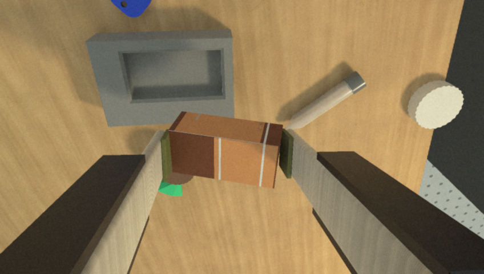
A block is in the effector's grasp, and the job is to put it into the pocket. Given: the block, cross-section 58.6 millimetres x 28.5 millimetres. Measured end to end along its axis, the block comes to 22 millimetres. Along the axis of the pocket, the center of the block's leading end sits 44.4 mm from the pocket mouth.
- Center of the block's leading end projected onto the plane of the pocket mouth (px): x=226, y=105
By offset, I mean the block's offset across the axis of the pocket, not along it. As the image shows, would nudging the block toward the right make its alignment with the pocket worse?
Yes
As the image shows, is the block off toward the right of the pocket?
Yes
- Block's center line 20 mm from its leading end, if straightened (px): x=233, y=158
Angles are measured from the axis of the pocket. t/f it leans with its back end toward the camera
false
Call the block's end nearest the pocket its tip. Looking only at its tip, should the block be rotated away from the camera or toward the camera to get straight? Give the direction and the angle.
Away from the camera, 4°
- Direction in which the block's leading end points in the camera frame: [0.19, -0.54, 0.82]
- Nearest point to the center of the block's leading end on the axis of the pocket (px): x=167, y=106
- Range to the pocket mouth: 21.4 cm
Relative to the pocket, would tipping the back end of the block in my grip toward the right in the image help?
Yes
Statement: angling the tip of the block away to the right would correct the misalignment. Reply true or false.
false
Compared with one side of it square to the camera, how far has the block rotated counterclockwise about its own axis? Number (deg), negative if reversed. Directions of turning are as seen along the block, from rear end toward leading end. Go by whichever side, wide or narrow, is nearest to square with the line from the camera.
16
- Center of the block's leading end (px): x=230, y=138
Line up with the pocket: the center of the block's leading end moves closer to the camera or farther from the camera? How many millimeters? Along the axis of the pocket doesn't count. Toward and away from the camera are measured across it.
Closer, 19.0 mm
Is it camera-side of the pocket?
No.
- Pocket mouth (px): x=174, y=76
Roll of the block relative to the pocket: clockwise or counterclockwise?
Clockwise
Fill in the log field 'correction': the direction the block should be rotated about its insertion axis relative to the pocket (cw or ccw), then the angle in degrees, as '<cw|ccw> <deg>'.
ccw 3
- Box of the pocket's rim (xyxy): [121, 50, 222, 100]
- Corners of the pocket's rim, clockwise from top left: x=121, y=54, x=220, y=50, x=222, y=96, x=131, y=100
